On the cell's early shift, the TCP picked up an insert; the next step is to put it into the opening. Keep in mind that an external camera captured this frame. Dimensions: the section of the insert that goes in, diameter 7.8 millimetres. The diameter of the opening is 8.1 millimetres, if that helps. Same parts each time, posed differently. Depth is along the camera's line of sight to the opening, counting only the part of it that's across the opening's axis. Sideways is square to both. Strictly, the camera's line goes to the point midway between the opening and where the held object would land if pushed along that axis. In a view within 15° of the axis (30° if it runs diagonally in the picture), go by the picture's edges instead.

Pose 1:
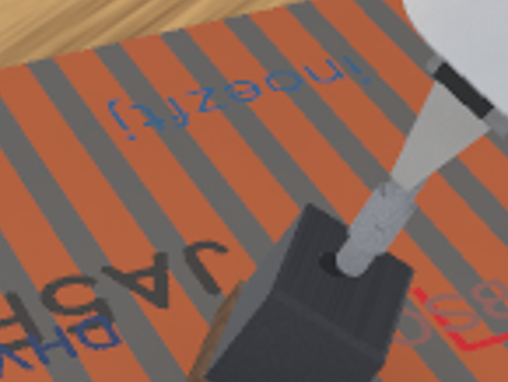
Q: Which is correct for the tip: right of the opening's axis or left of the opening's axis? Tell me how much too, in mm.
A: 3.2 mm right

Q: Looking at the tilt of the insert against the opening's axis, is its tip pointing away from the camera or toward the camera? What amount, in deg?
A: 8 degrees toward

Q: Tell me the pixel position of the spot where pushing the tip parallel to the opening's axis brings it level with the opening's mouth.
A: (345, 270)

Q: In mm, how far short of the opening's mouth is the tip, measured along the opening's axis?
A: 1.4 mm

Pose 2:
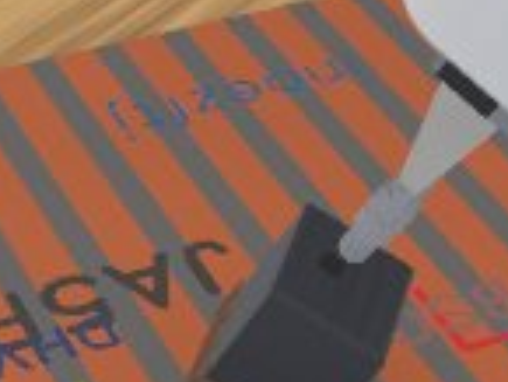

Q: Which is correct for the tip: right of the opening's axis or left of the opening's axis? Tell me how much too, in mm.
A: 1.4 mm right

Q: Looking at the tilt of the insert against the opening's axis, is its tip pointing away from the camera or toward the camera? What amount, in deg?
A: 1 degree away

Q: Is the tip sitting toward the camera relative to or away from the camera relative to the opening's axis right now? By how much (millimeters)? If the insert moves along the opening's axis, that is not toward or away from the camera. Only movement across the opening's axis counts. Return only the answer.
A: 0.2 mm toward

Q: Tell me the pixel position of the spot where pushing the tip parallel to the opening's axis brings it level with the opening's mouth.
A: (336, 268)

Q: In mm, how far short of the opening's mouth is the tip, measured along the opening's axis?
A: 6.4 mm

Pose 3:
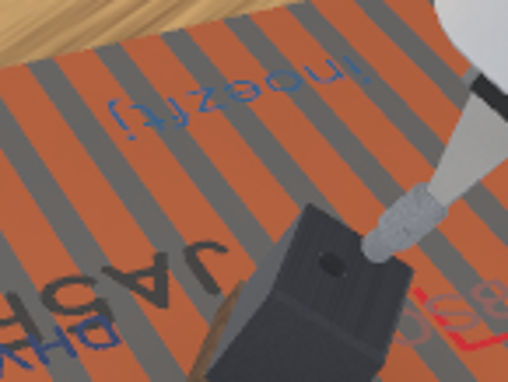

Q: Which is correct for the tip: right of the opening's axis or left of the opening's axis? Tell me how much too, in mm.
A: 5.4 mm right

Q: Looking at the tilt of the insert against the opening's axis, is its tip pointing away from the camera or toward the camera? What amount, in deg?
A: 4 degrees away

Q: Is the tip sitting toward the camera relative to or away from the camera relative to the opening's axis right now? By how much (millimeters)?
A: 5.1 mm away

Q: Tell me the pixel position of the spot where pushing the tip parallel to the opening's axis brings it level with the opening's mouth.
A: (357, 269)

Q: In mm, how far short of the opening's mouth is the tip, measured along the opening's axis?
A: 7.1 mm

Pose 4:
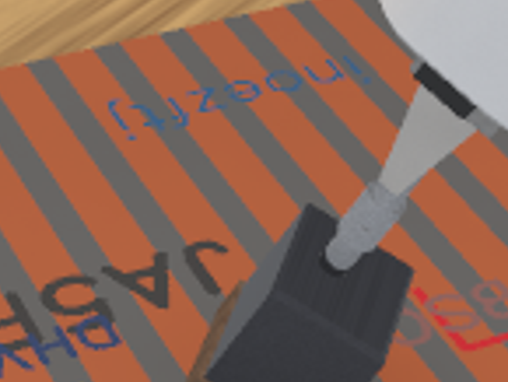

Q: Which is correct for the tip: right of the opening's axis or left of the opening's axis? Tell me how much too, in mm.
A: 0.0 mm

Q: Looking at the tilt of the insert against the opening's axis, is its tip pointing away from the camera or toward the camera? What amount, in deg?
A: 0 degrees

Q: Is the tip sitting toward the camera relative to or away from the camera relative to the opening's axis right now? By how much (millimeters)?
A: 0.0 mm

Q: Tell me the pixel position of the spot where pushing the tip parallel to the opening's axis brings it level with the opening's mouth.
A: (332, 264)

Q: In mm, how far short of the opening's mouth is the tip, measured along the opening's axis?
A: 2.3 mm

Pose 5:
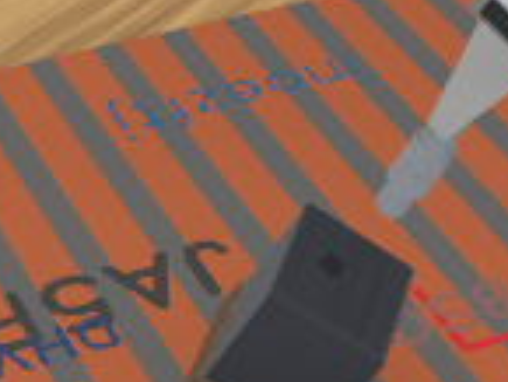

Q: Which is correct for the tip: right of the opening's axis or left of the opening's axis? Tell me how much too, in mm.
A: 1.9 mm right

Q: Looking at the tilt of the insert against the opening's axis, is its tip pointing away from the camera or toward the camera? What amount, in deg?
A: 2 degrees away

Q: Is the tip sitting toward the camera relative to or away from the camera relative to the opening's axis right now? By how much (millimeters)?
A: 0.1 mm toward

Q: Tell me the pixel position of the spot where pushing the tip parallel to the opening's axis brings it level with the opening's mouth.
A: (338, 269)

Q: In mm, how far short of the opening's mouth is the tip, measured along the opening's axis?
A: 23.5 mm

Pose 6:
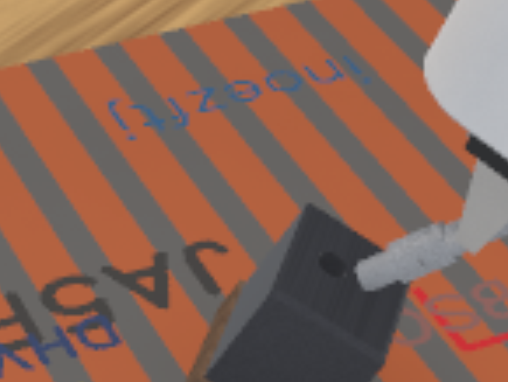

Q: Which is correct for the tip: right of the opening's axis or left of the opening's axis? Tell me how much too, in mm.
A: 7.5 mm right

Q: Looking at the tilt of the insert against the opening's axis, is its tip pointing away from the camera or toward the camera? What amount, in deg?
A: 20 degrees toward

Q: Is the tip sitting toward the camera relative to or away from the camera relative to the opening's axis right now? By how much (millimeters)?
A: 1.9 mm toward

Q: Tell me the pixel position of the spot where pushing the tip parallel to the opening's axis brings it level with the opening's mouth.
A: (353, 288)

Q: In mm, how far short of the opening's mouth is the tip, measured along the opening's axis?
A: 3.9 mm

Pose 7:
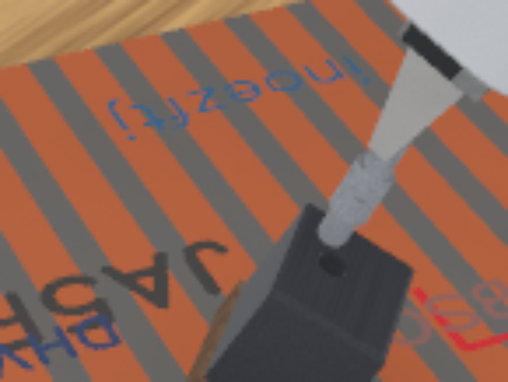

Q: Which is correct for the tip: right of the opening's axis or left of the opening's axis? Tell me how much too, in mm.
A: 4.7 mm left

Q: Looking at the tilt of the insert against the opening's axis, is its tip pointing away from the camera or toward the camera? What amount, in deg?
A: 7 degrees toward

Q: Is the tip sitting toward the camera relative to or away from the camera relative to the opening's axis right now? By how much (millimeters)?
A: 6.0 mm away

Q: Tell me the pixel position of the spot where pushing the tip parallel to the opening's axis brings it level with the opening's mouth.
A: (327, 241)

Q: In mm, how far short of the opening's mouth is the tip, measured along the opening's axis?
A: 1.3 mm

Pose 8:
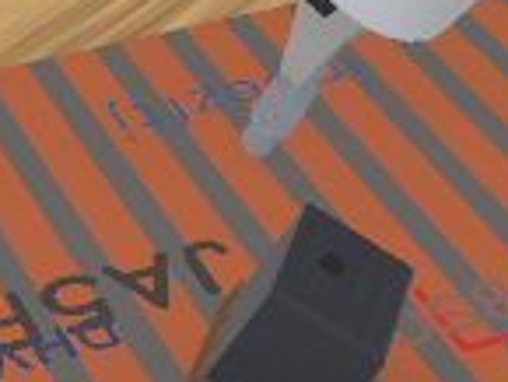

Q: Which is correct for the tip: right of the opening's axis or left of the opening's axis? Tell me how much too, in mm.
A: 32.8 mm left

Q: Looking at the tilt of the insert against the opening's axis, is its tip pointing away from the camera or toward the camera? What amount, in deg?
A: 6 degrees away

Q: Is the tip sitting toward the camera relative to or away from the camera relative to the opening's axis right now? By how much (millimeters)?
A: 4.5 mm away

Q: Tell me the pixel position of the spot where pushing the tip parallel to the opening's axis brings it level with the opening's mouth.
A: (232, 174)

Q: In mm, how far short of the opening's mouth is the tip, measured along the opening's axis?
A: 10.8 mm
